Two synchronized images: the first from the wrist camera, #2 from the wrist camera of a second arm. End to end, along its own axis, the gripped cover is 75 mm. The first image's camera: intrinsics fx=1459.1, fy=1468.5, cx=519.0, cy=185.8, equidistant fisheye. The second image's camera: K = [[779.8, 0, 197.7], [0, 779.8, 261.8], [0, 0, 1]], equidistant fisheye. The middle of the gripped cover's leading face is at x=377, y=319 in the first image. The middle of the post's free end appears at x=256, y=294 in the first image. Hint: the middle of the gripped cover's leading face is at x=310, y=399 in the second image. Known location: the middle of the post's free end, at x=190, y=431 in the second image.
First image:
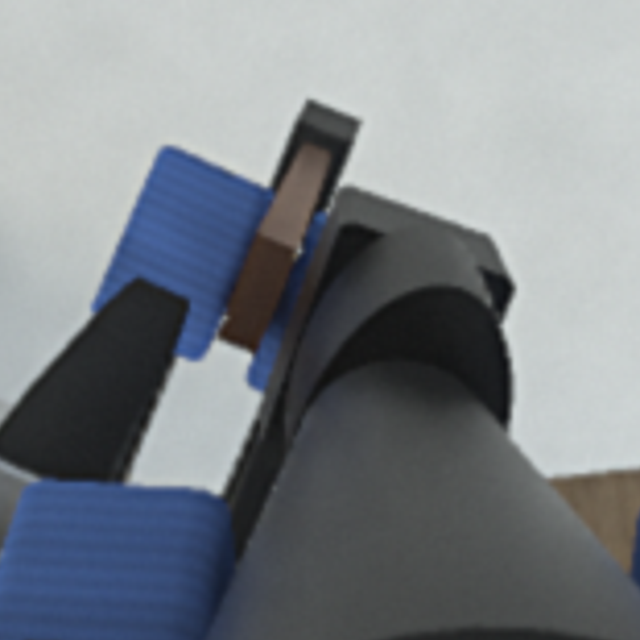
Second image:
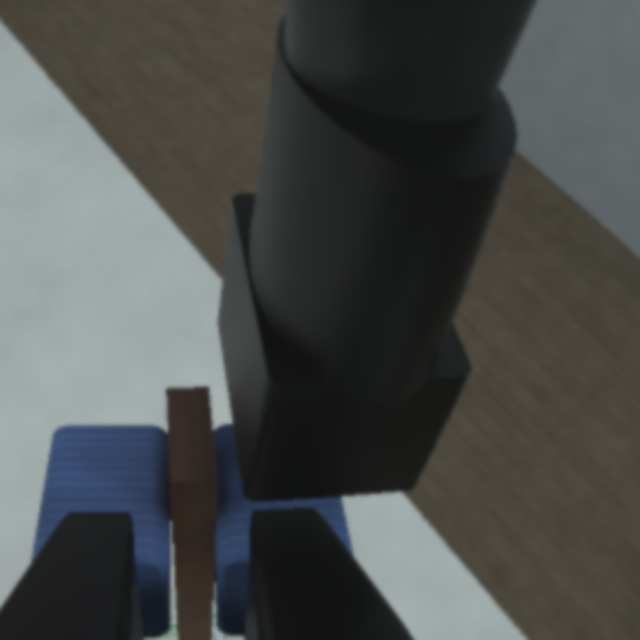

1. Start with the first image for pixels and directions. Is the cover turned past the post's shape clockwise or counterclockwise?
counterclockwise
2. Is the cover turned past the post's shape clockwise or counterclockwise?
counterclockwise
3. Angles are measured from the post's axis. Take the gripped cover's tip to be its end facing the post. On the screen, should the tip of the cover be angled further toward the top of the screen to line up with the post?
No
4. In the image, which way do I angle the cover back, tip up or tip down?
Tip down
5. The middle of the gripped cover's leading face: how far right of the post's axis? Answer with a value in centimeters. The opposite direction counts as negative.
+1.00
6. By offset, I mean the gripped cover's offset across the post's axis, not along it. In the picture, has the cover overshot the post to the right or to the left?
It has overshot to the right.
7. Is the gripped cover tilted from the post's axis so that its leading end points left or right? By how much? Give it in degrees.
left, 2.9°
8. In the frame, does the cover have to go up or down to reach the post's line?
It has to go up in the frame.
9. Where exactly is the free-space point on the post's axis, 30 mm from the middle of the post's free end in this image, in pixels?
x=211, y=401
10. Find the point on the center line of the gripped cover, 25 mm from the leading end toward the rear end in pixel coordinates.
x=392, y=429
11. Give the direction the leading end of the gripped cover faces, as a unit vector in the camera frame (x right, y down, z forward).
[-0.13, -0.20, 0.97]
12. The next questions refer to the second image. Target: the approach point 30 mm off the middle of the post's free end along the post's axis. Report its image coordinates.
x=187, y=86
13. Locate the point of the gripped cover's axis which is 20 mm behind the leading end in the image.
x=360, y=201
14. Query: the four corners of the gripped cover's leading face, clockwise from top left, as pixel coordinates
x=215, y=317, x=361, y=314, x=419, y=492, x=243, y=505
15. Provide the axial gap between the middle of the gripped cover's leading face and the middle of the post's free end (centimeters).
0.08 cm
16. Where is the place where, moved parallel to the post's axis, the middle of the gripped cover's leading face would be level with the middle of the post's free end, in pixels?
x=309, y=405
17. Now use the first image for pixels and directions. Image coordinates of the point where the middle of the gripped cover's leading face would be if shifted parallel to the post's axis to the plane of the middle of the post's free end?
x=377, y=317
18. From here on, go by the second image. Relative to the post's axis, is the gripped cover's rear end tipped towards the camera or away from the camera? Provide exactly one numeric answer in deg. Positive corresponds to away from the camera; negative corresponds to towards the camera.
-0.9
